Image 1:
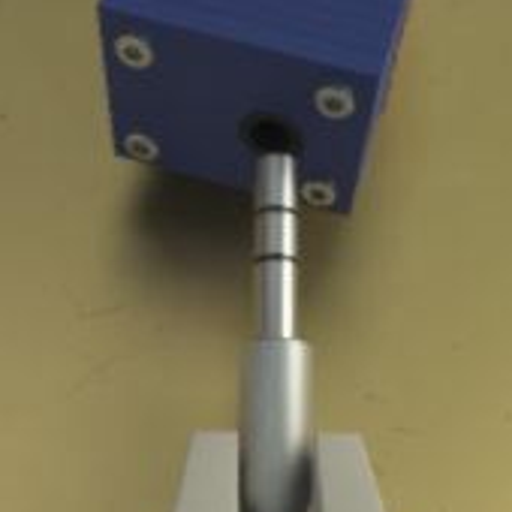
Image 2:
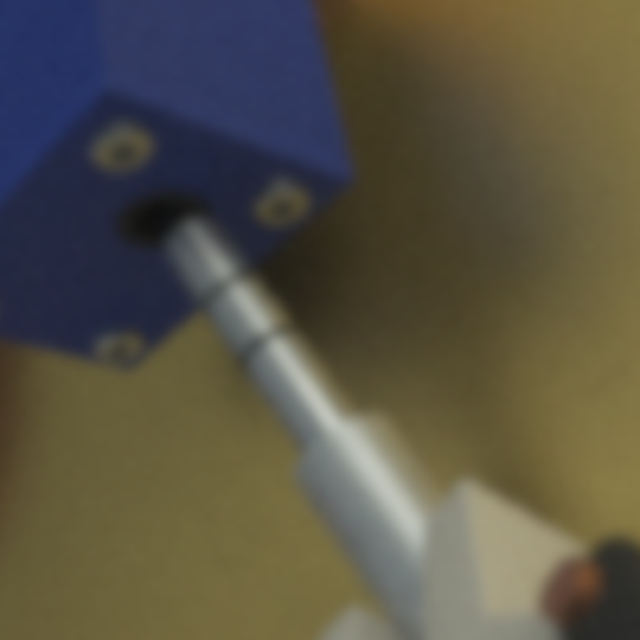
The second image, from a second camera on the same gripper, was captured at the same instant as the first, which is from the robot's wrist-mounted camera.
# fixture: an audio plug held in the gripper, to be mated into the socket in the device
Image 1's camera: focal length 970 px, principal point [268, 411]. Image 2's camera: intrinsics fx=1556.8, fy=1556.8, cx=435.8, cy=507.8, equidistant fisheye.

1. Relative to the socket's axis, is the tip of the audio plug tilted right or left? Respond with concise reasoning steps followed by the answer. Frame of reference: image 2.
Tip at [187, 235]
30 mm back along its center line: [342, 452]
If it were straight, that would be at [232, 497]
The difference has a component of 116.0 px right
At about 10.77 px/mm, that's 116.0 / 10.77 = 10.8 mm
Its back end leans asin(10.8 / 30) = 21° that way, so its tip points left
Answer: Left
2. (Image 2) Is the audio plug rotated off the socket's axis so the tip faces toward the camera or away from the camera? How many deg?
Away, 2 degrees
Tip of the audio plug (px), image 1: [276, 158]
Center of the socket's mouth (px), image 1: [271, 136]
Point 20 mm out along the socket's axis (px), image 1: [234, 240]
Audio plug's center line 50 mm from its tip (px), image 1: [274, 485]
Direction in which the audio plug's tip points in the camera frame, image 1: [0.01, -0.98, 0.20]
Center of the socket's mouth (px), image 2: [163, 220]
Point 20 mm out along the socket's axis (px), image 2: [189, 386]
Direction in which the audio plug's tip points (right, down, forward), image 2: [-0.55, -0.75, 0.36]
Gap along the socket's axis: 2.5 mm
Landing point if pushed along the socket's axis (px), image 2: [184, 215]
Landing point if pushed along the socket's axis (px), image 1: [280, 146]
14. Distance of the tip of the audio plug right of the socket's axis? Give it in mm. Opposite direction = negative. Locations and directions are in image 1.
1.8
